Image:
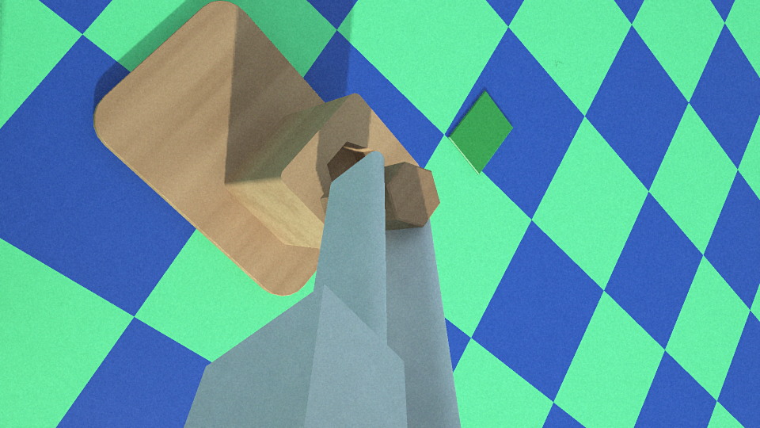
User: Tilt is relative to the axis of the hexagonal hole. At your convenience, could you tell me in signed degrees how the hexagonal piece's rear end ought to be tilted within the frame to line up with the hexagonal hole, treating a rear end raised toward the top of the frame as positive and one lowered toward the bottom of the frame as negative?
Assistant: -4.2°
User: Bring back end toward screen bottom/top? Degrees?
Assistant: Toward screen bottom, 4.2°
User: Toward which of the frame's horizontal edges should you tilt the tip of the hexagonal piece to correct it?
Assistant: Toward the top edge
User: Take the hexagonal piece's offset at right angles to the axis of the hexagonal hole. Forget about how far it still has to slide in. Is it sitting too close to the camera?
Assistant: Yes
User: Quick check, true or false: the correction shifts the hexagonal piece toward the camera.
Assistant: False
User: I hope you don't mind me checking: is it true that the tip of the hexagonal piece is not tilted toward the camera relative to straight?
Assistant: No
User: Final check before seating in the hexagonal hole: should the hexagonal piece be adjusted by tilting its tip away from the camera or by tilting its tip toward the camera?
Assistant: It should be adjusted by tilting its tip 2.5° away from the camera.
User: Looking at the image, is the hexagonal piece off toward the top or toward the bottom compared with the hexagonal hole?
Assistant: It's off toward the bottom of the image.
